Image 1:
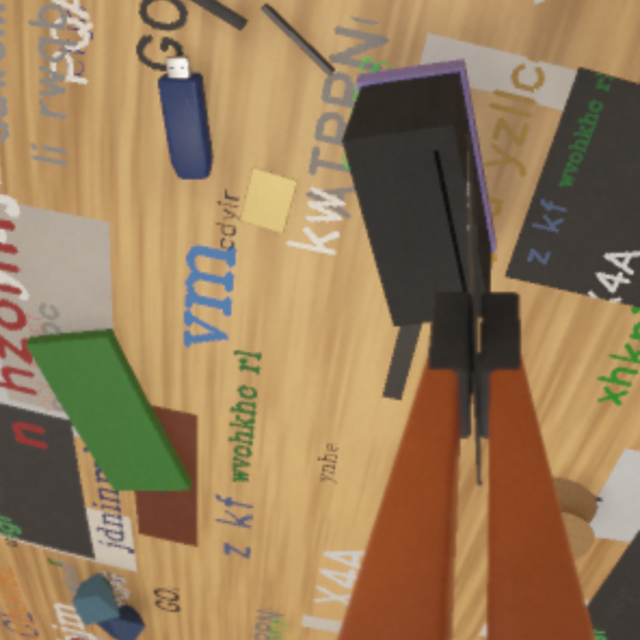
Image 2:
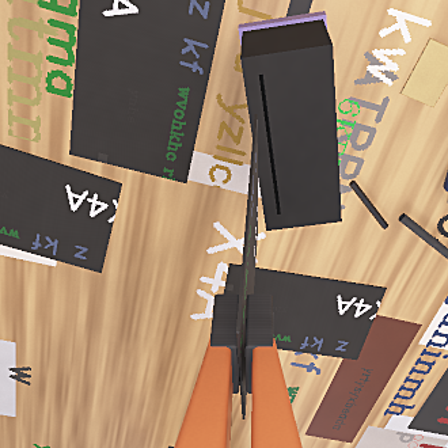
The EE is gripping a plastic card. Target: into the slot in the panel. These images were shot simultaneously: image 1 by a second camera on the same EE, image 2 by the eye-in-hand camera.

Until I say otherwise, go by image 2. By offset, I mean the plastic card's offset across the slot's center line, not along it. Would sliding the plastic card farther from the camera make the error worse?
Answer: Yes
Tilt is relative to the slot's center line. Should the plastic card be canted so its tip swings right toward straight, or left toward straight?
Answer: Left
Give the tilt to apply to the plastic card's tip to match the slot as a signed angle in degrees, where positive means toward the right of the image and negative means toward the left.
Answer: -4°
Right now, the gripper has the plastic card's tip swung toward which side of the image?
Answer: Right
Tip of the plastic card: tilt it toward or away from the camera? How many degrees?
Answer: Away, 17°
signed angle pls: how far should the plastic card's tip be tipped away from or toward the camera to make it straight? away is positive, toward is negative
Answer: +17°
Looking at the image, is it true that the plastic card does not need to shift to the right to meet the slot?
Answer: No
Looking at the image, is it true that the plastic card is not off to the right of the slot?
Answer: Yes
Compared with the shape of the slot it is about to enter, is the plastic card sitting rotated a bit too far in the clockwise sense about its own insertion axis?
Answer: Yes
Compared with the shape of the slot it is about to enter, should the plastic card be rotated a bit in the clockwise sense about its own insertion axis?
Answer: No
